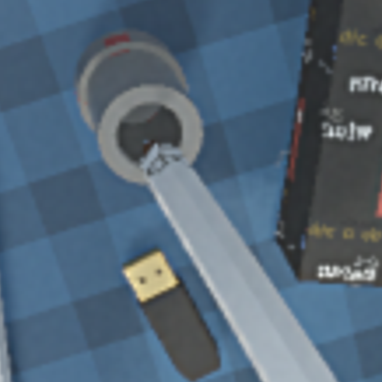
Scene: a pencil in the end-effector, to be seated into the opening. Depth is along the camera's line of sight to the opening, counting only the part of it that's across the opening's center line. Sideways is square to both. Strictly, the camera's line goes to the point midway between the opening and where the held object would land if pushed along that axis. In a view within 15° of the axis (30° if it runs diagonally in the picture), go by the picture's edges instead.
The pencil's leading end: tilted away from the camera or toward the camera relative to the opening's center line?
Toward
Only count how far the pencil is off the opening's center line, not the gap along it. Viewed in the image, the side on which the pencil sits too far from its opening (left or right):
Left
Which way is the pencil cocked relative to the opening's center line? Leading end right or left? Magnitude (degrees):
Left, 4.6°
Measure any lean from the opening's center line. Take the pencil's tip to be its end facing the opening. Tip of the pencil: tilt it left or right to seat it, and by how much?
Right by 4.6°
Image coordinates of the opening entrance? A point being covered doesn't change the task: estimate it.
(150, 135)
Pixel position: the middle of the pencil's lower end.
(146, 141)
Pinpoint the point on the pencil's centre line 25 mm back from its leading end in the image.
(172, 181)
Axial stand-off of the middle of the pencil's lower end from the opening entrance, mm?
4.7 mm
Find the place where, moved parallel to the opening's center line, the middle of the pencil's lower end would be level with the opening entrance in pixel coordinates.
(144, 135)
